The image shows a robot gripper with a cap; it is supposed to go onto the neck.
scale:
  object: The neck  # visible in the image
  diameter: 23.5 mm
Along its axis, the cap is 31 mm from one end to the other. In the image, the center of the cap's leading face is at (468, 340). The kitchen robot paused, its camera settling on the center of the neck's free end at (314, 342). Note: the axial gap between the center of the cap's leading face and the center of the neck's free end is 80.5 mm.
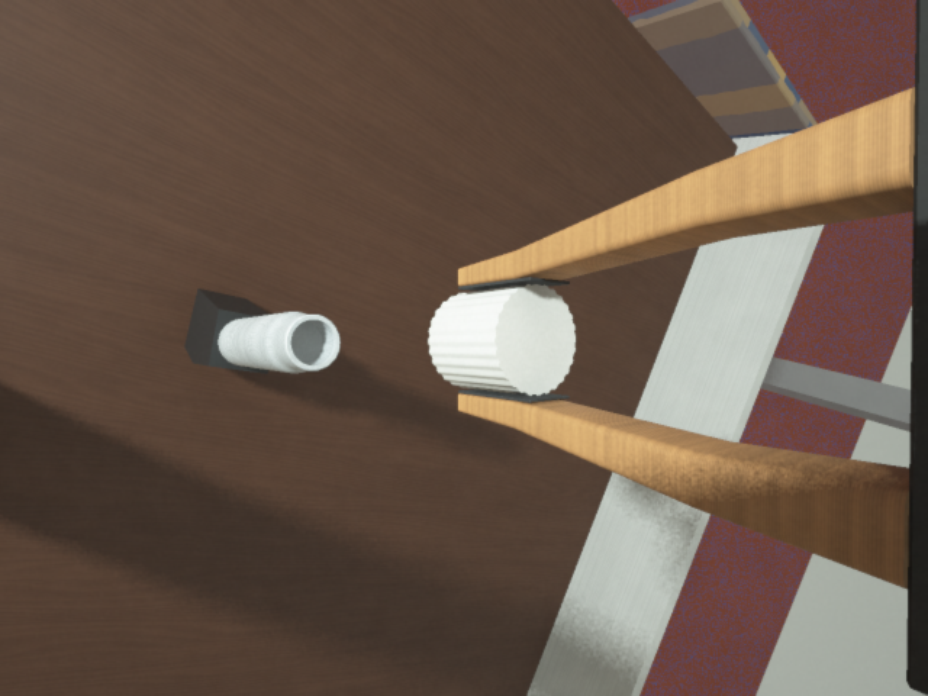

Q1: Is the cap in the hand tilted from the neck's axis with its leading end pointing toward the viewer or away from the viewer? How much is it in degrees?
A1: 1° away

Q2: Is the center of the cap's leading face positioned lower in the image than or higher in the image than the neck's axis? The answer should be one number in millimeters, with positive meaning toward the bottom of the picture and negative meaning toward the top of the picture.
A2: -0.7
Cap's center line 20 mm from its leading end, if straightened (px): (512, 340)
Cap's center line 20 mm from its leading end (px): (511, 340)
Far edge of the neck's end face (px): (339, 342)
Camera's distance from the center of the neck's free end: 22.1 cm

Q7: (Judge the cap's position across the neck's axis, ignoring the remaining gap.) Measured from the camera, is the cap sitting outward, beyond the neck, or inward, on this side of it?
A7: Outward

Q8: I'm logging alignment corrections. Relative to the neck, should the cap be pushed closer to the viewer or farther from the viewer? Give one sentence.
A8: It should be pushed closer to the viewer.
